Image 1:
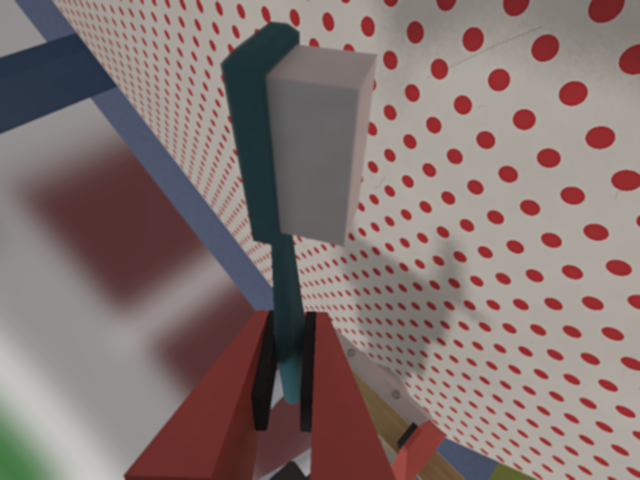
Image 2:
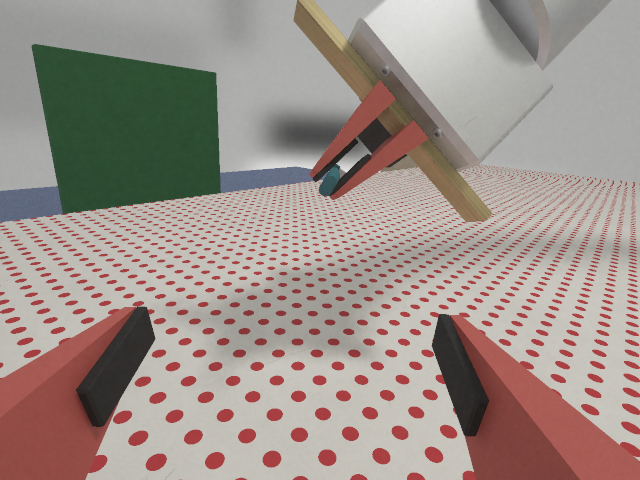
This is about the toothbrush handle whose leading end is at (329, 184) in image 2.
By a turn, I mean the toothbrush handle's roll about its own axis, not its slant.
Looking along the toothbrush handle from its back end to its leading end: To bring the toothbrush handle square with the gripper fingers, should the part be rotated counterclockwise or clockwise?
counterclockwise
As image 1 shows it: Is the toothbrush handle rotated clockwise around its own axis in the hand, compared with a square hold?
yes
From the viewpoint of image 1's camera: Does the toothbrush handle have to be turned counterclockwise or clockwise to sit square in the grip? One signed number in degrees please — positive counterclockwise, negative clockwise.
15
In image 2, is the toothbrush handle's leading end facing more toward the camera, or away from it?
toward
